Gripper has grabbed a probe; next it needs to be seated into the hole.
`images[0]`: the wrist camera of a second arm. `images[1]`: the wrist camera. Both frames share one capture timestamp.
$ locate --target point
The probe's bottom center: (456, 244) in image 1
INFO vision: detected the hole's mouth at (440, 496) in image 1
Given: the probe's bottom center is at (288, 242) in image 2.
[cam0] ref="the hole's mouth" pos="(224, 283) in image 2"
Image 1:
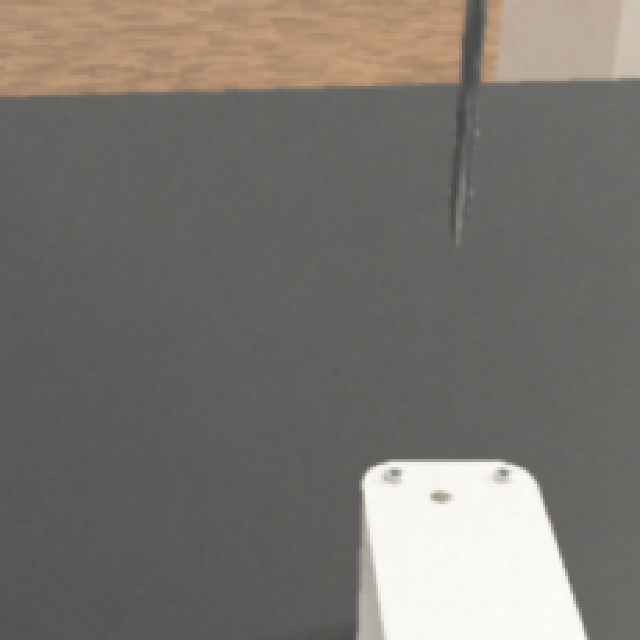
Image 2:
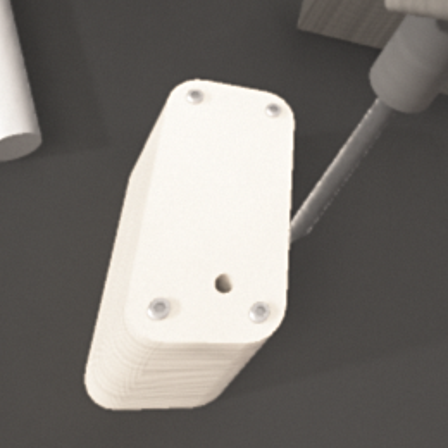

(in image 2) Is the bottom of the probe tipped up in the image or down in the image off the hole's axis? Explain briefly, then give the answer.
Bottom at (288, 242)
50 mm back along its center line: (432, 40)
If it were straight, that would be at (436, 51)
The difference has a component of 9.0 px up in the image
At about 5.5 px/mm, that's 9.0 / 5.5 = 1.6 mm
Its top leans asin(1.6 / 50) = 2° that way, so its bottom points down in the image
Answer: Down
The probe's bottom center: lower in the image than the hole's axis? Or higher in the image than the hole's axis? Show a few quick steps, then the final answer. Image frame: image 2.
Bottom at (288, 242), hole at (224, 283)
Gap along the axis ≈ 39.4 mm
Pushed straight in, it lands at (210, 343)
Its miss has a component of 61.7 px down in the image
Scale that way ≈ 5.45 px/mm
Offset = 61.7 / 5.45 = 11.3 mm
Answer: Lower
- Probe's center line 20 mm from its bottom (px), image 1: (467, 116)
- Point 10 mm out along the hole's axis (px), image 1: (444, 444)
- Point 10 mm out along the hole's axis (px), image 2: (241, 259)
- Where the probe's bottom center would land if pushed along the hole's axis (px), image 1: (440, 460)
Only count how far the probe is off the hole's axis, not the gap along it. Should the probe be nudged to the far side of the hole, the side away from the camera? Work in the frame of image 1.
No
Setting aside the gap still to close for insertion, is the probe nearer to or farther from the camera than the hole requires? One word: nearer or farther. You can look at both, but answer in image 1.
farther
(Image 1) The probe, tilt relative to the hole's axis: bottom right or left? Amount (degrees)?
1° left
